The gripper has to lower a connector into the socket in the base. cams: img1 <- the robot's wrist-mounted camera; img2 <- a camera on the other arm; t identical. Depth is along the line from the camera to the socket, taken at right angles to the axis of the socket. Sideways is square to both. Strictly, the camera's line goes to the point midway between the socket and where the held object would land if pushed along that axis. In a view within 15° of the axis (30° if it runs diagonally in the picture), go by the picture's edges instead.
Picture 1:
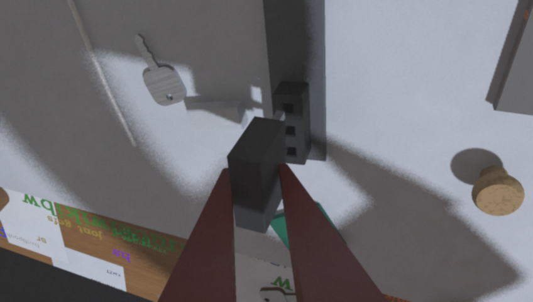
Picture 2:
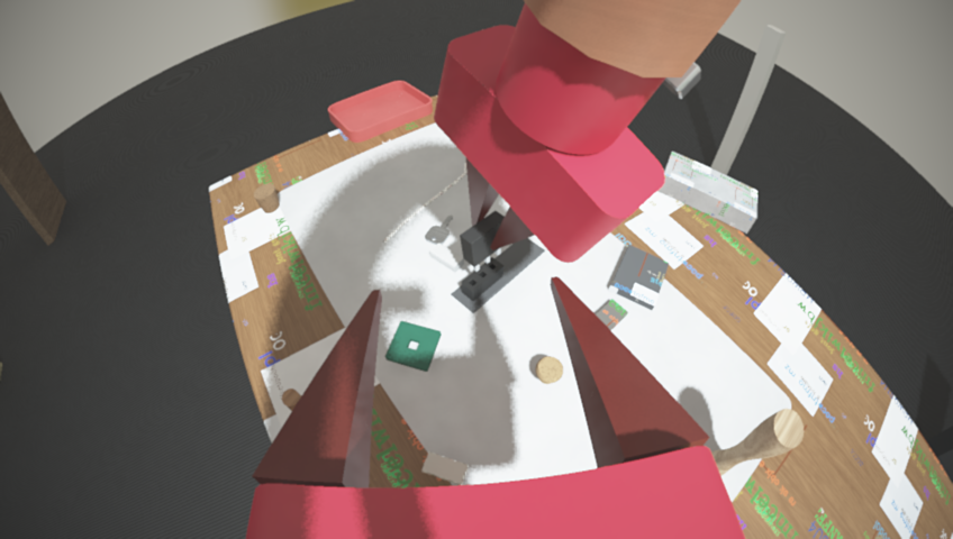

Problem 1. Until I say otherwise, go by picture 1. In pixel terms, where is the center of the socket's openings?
(289, 131)

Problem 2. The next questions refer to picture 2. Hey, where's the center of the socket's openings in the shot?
(482, 273)

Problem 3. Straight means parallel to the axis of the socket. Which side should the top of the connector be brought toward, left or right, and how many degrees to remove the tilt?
Right, 4.9°

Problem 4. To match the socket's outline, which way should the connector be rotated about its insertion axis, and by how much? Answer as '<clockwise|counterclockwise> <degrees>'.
counterclockwise 3.5

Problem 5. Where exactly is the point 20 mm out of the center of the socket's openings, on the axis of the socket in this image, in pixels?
(483, 258)

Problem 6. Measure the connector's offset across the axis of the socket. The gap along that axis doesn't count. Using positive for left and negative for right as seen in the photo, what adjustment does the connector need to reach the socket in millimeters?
+3.3 mm

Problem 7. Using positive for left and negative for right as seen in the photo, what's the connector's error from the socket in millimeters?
-3.3 mm

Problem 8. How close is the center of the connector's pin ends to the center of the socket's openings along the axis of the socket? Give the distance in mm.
12.9 mm

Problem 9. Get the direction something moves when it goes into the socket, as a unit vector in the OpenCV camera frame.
[0.00, 0.62, 0.79]

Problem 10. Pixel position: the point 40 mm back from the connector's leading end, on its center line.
(483, 227)

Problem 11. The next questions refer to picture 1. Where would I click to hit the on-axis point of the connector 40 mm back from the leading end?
(248, 195)

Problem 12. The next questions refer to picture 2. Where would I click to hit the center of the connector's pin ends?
(487, 261)

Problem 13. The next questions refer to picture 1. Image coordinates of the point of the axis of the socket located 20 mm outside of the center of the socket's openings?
(278, 154)

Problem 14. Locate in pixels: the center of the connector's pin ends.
(281, 136)

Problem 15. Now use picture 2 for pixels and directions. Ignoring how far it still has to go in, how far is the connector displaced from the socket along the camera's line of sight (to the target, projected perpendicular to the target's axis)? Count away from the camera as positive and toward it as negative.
+3.6 mm

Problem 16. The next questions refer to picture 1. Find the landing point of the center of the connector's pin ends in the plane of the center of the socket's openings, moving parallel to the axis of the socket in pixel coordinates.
(288, 122)

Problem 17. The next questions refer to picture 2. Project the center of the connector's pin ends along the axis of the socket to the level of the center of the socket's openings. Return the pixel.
(486, 270)
